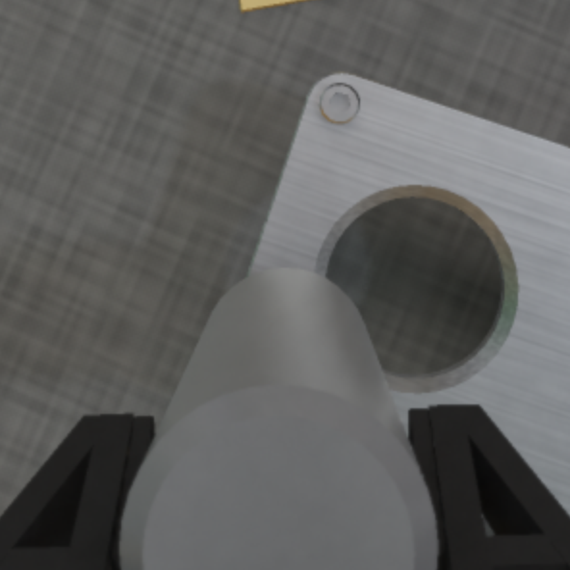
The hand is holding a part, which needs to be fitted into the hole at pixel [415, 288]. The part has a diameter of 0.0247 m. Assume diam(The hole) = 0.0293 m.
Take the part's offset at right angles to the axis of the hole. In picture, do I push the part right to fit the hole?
Yes
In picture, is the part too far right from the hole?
No
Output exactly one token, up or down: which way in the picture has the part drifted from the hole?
down
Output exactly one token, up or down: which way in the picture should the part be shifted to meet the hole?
up
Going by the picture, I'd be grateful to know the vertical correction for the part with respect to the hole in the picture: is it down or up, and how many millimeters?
Up, 7.3 mm
